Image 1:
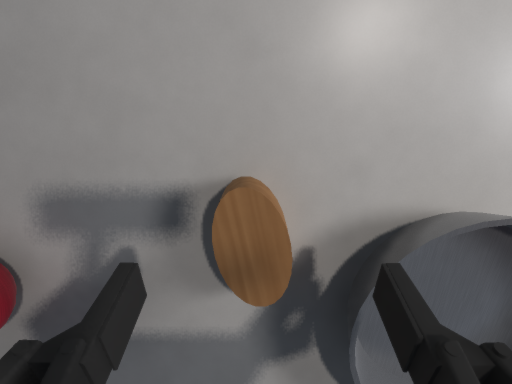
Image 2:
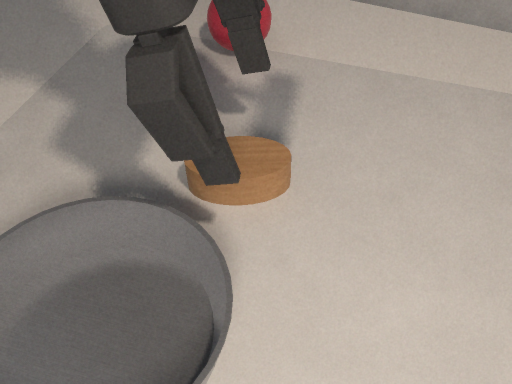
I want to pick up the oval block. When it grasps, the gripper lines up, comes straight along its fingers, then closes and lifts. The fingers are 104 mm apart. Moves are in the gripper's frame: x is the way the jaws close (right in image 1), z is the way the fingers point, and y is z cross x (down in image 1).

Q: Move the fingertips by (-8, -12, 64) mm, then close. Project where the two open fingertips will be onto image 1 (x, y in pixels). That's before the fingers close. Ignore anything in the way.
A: (161, 185) and (331, 185)

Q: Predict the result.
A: It's held firmly, and lifts cleanly.

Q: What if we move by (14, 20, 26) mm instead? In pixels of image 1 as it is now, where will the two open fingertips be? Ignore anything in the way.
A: (191, 269) and (378, 270)

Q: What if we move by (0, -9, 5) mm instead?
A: (142, 256) and (377, 257)

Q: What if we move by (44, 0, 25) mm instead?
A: (243, 242) and (445, 242)

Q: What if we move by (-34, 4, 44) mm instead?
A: (112, 225) and (290, 226)
